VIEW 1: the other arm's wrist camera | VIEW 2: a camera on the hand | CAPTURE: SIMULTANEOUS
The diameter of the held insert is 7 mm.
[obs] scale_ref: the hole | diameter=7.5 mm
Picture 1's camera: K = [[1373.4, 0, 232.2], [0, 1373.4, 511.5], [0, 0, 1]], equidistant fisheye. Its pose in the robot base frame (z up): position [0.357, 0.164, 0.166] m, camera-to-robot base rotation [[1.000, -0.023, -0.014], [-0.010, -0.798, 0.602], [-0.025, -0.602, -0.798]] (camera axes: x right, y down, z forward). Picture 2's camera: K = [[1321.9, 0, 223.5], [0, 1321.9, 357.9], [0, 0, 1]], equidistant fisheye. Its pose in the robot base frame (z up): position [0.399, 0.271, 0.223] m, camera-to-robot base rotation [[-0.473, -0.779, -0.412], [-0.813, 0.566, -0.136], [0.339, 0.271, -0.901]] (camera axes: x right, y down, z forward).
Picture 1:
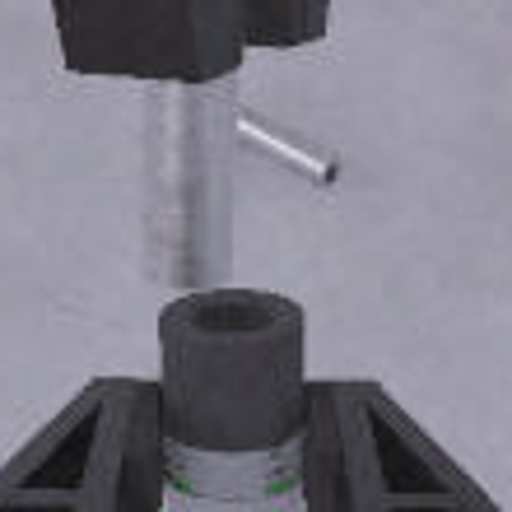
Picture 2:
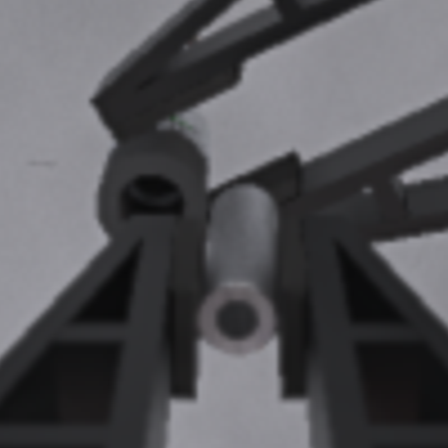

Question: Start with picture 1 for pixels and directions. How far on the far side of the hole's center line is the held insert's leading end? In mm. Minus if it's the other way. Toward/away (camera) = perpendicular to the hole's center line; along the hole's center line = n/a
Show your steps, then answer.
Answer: Picture 1: leading end at (186, 274), hole at (232, 314)
Picture 2: leading end at (244, 216), hole at (151, 206)
Let g be the gap along the axis, d the offset away from picture 1's camera, and s the offset to the right in picture 1
s ≈ -3.6 mm
In picture 1 it looks 3.2 mm out along the axis: 0.93 g + 0.37 d + 0.01 s = 3.2
In picture 2 it looks 9.9 mm across the axis (right is positive): -0.77 d - 0.64 s = 9.9
Solving: g = 7.4 mm, d = -9.9 mm
=> -9.9
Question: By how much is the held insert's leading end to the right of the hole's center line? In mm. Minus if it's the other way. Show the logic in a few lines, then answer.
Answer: Leading end at (186, 274), hole at (232, 314)
Gap along the axis ≈ 7.4 mm
Pushed straight in, it lands at (188, 361)
Its miss has a component of 44.2 px to the left
Scale that way ≈ 12.16 px/mm
Offset = 44.2 / 12.16 = 3.6 mm
=> -3.6
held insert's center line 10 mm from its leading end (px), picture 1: (189, 149)
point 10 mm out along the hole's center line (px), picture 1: (230, 203)
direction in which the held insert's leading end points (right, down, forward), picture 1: [-0.04, 0.87, 0.50]
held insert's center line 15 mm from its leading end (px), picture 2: (240, 267)
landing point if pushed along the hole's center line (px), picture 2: (243, 192)
